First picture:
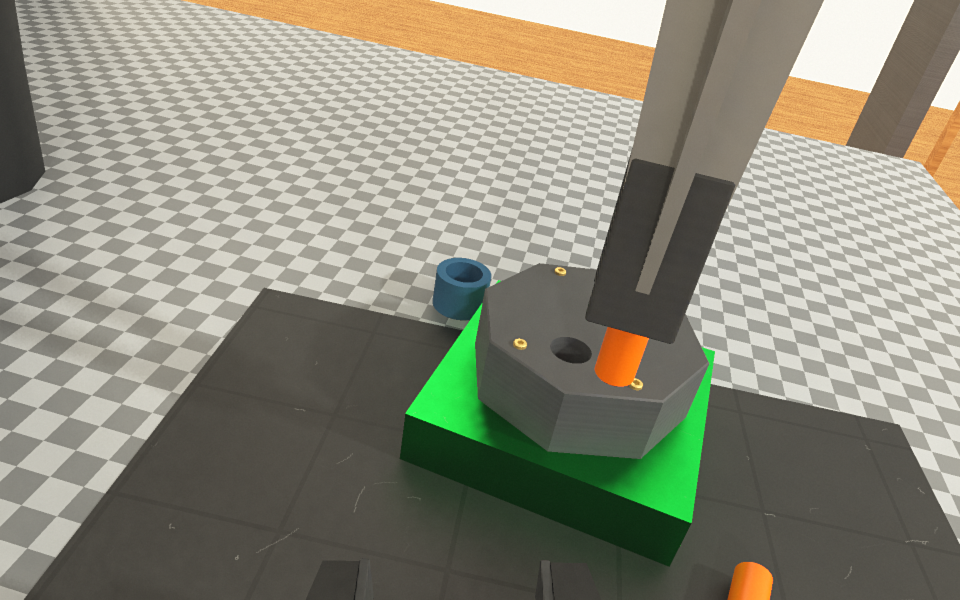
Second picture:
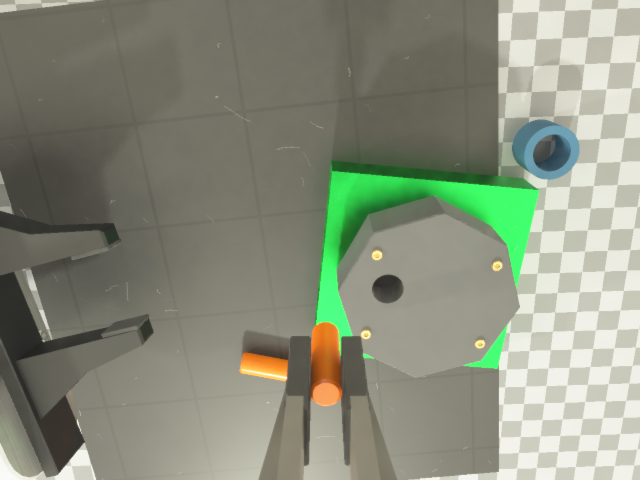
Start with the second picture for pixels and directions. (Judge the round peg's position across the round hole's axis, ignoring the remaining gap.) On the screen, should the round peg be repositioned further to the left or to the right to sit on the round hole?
It should be repositioned further to the right.

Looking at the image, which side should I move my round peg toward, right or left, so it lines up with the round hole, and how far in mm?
Right, 26.7 mm

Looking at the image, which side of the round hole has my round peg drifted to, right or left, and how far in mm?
Left, 26.7 mm

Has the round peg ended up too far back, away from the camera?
Yes

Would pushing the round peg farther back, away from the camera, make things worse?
Yes
